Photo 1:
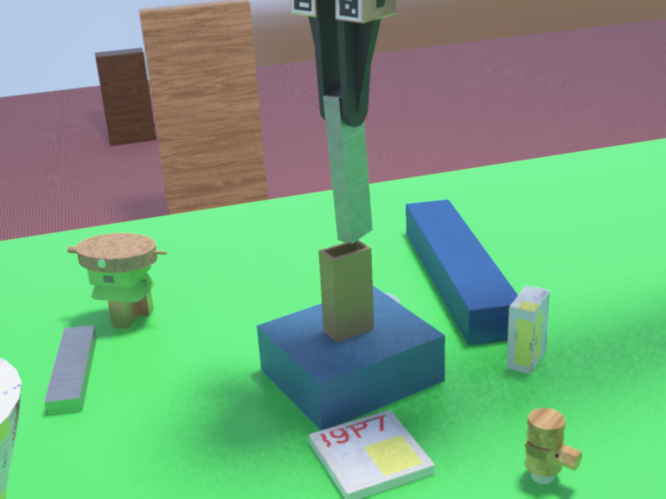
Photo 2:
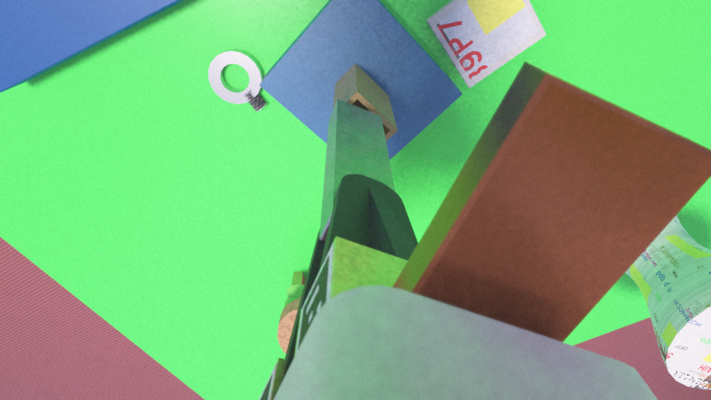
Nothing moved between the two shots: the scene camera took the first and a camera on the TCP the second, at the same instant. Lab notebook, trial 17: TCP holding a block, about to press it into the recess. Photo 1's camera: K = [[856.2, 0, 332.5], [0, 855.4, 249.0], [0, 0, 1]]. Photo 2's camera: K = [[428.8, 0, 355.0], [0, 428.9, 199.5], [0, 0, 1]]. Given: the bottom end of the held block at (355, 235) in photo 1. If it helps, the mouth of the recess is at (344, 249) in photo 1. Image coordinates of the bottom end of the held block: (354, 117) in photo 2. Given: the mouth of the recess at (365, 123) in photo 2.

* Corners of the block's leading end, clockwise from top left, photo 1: (338, 240), (358, 227), (371, 230), (351, 243)
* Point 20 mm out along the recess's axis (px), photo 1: (343, 218)
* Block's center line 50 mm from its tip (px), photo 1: (348, 156)
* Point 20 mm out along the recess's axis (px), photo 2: (366, 140)
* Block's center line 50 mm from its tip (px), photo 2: (357, 171)
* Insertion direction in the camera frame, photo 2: [-0.02, -0.51, 0.86]
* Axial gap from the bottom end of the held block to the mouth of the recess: 0.69 cm
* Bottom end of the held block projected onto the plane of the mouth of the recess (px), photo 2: (354, 112)
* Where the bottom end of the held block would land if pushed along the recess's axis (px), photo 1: (355, 246)
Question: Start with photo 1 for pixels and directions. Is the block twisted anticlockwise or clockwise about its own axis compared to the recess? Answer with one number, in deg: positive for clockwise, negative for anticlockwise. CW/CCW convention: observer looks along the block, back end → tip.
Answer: -21.4
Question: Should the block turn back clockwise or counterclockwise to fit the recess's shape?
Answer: clockwise
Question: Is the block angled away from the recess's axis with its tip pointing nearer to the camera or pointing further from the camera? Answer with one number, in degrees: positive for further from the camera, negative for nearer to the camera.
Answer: -0.3
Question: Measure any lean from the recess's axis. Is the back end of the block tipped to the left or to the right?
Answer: left
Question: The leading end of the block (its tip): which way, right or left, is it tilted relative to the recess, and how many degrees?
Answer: Right, 2.4°
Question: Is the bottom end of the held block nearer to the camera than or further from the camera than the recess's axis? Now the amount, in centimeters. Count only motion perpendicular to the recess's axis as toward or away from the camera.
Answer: Further, 0.34 cm
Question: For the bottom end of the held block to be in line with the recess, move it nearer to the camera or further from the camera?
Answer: Nearer
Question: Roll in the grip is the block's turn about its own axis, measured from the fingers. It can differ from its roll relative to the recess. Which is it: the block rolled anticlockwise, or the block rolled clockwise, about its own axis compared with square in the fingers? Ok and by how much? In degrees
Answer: Anticlockwise, 0.1 degrees
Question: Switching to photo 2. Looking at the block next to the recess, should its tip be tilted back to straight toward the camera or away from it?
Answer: Its tip should be tilted back away from the camera.
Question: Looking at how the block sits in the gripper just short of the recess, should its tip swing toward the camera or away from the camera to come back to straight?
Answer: Its tip should swing 2.5° away from the camera.
